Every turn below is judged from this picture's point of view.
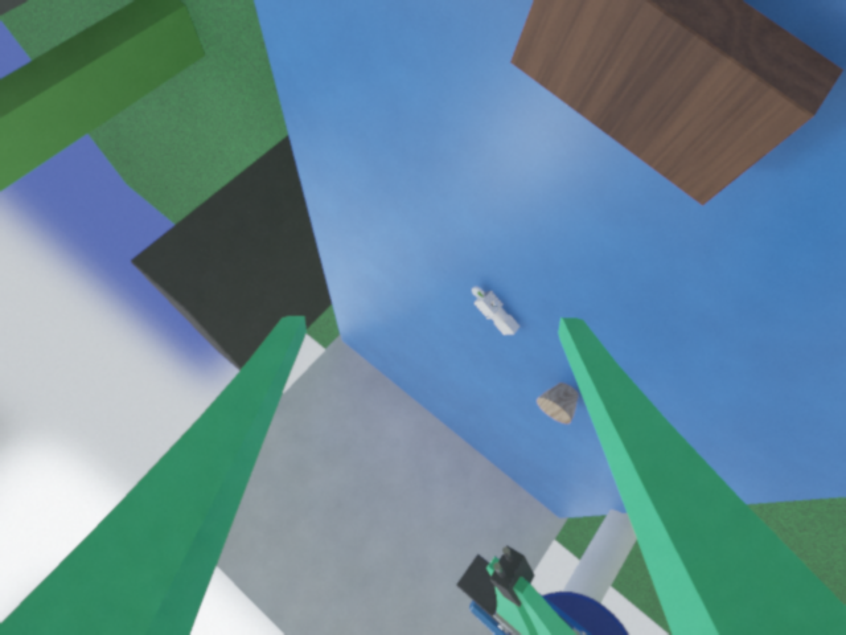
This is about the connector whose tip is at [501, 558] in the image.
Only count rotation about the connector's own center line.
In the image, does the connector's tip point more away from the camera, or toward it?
toward

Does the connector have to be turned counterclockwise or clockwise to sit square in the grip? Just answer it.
clockwise
